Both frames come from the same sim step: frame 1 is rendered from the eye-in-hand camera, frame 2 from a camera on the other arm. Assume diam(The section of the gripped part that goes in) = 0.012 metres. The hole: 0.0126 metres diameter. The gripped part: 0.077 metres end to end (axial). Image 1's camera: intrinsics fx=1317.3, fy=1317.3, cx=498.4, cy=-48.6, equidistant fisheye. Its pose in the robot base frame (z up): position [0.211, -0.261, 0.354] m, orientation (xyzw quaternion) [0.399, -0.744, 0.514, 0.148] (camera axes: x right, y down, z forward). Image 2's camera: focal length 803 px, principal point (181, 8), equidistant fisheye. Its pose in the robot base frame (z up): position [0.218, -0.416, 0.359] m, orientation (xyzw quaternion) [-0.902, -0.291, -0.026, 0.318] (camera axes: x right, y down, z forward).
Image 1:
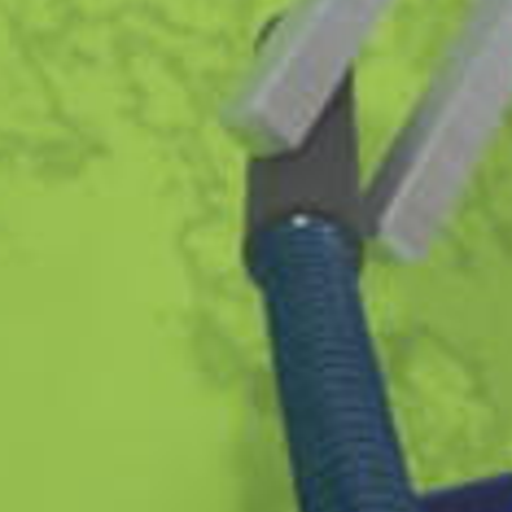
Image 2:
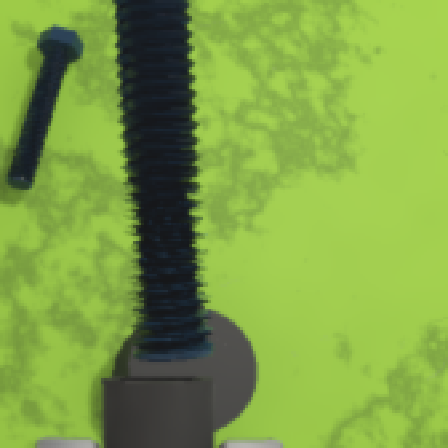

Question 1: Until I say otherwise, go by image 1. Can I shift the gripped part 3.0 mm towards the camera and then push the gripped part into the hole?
Not yet. That move goes the wrong way. Swing the gripped part's back end 6.6 deg left, pivoting on its tip. Shift the gripped part 3.0 mm away from the camera. Then slide it straight in.
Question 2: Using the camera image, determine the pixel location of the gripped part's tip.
(302, 253)
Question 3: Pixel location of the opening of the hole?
(303, 256)
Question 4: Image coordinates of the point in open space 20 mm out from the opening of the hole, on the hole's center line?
(304, 362)
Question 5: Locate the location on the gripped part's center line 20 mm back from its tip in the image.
(324, 357)
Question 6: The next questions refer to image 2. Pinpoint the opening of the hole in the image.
(157, 379)
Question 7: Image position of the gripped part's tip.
(173, 356)
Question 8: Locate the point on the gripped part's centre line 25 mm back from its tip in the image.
(162, 182)
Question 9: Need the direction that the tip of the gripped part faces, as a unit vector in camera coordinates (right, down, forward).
[0.07, 0.95, -0.29]
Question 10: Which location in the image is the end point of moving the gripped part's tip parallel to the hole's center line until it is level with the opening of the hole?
(174, 379)
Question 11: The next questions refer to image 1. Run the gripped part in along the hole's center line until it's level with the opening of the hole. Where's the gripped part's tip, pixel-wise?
(302, 237)
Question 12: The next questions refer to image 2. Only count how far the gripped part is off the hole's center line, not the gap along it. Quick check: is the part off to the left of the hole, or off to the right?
It's off to the right.
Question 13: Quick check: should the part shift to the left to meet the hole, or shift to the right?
It should shift to the left.
